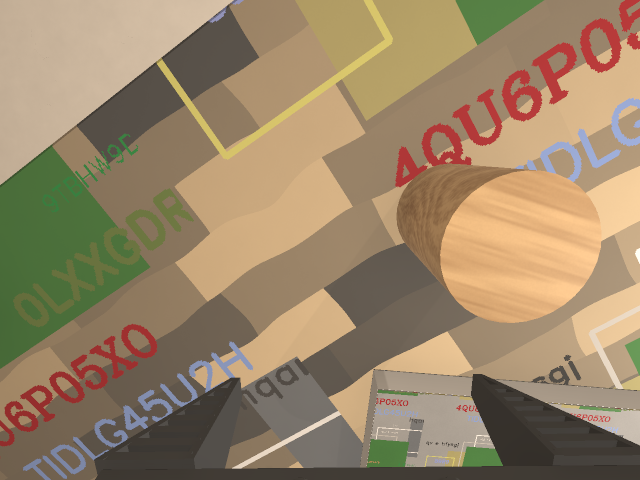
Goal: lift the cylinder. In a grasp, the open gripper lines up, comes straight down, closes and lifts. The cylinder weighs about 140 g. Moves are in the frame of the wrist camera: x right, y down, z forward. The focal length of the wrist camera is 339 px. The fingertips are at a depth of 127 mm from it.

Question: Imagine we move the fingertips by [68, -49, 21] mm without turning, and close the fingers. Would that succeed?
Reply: Yes.

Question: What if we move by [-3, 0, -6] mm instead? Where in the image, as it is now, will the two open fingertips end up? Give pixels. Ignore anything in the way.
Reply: [228, 395] and [471, 392]

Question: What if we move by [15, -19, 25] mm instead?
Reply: [287, 321] and [479, 318]

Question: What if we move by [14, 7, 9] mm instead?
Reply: [280, 395] and [496, 392]
